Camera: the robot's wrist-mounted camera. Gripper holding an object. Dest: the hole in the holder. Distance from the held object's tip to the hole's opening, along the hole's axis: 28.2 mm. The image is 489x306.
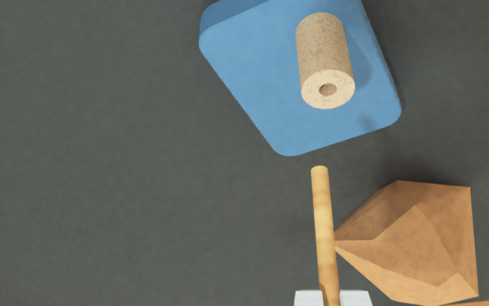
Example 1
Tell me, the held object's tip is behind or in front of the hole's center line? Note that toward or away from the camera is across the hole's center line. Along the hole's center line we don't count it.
in front
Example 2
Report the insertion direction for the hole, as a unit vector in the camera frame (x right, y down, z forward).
[0.00, -0.76, 0.65]
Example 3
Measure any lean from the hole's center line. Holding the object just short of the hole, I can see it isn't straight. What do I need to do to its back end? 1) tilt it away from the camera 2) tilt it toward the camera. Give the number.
2
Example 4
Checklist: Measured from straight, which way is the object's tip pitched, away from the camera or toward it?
The tip is pitched 6° toward the camera.
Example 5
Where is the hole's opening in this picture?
(328, 90)
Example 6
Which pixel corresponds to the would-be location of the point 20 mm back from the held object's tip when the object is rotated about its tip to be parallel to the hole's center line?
(327, 240)
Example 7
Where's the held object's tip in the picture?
(319, 168)
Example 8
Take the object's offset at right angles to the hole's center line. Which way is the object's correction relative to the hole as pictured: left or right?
Right
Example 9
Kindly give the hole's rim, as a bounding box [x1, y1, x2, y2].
[319, 83, 336, 96]
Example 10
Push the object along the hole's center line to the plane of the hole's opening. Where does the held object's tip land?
(309, 89)
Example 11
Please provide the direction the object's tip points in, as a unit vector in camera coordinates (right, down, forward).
[0.01, -0.83, 0.56]
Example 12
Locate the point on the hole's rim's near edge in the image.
(327, 83)
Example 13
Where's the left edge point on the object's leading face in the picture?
(312, 169)
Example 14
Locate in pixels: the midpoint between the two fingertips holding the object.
(329, 297)
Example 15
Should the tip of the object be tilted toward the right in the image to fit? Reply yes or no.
no
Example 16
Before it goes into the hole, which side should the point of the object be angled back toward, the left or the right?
It should be angled back toward the left.
